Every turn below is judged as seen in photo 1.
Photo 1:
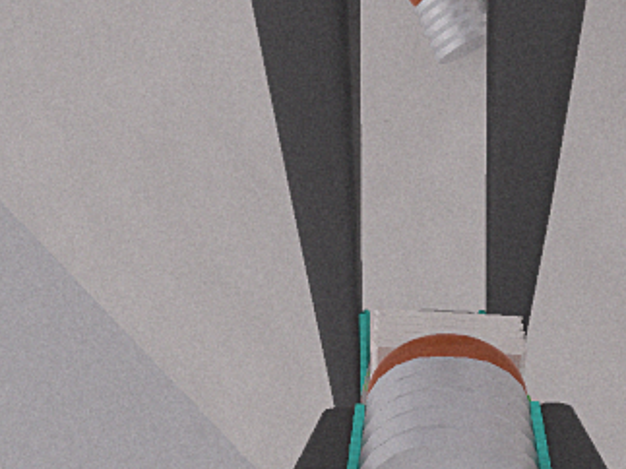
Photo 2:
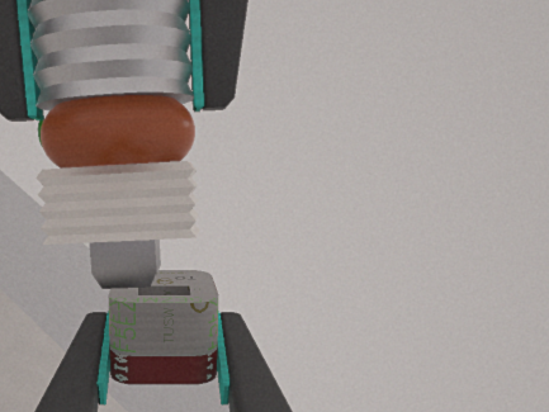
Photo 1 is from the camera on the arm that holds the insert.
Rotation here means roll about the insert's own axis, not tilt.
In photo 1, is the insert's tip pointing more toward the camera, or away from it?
away
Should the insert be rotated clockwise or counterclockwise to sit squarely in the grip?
counterclockwise
